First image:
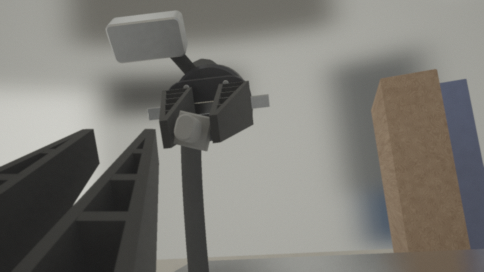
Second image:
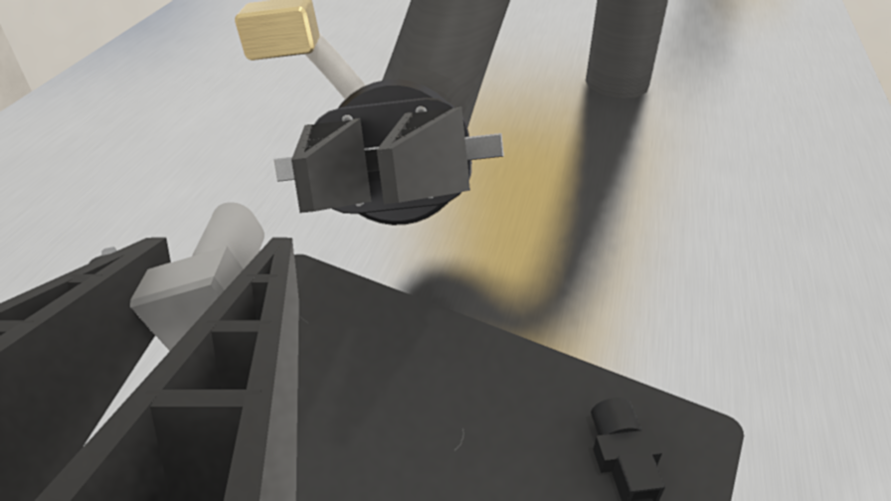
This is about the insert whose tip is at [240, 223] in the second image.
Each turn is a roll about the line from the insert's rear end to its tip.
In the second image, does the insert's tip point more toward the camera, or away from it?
Away
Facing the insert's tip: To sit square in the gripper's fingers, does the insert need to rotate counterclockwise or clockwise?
Counterclockwise
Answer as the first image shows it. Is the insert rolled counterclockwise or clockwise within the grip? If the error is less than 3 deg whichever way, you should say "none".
Clockwise
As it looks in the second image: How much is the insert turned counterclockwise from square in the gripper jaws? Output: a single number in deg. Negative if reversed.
19
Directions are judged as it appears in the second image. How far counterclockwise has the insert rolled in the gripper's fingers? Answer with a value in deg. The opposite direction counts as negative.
19
